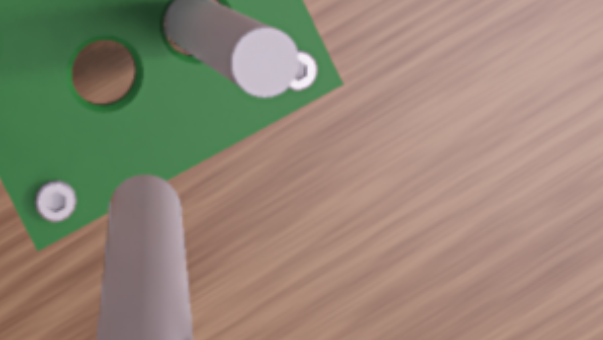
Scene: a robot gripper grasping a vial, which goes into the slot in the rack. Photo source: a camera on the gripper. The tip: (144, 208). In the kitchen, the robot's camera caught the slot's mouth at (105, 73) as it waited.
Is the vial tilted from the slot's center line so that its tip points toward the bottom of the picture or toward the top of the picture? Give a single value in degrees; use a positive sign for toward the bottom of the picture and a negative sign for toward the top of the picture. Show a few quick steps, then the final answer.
Tip at (144, 208)
30 mm back along its center line: (144, 295)
If it were straight, that would be at (201, 286)
The difference has a component of 7.4 px toward the bottom of the picture
At about 10.87 px/mm, that's 7.4 / 10.87 = 0.7 mm
Its tail end leans asin(0.7 / 30) = 1° that way, so its tip points toward the top of the picture
Final answer: -1
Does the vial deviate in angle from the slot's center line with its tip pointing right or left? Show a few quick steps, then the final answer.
Tip at (144, 208)
30 mm back along its center line: (144, 295)
If it were straight, that would be at (201, 286)
The difference has a component of 55.7 px left
At about 10.72 px/mm, that's 55.7 / 10.72 = 5.2 mm
Its tail end leans asin(5.2 / 30) = 10° that way, so its tip points right
Final answer: right
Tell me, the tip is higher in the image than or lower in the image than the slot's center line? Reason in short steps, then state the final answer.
Tip at (144, 208), slot at (105, 73)
Gap along the axis ≈ 43.3 mm
Pushed straight in, it lands at (91, 134)
Its miss has a component of 60.6 px toward the bottom of the picture
Scale that way ≈ 7.04 px/mm
Offset = 60.6 / 7.04 = 8.6 mm
Final answer: lower
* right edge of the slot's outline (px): (137, 73)
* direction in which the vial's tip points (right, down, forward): [0.00, -0.04, 1.00]
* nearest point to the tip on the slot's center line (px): (161, 131)
